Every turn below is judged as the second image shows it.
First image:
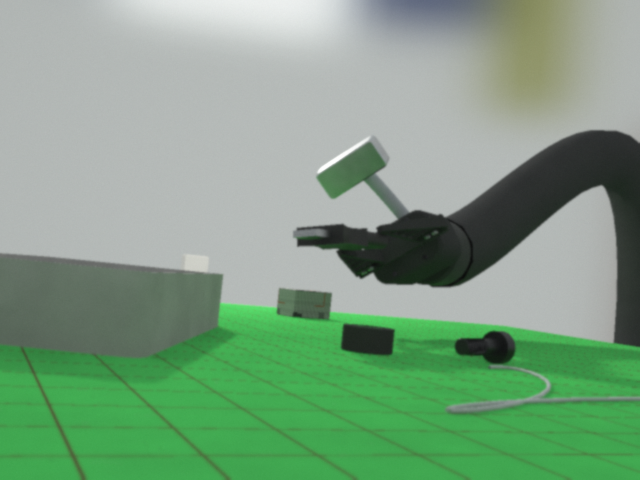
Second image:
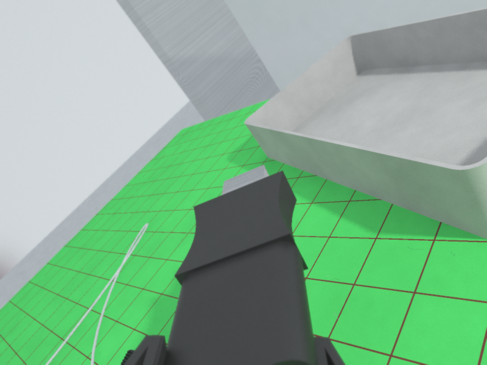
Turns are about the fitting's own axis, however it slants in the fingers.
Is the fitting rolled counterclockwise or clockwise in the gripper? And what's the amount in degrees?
counterclockwise, 24 degrees

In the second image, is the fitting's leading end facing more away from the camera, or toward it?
away

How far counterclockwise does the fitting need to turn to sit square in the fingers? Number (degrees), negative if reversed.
-24
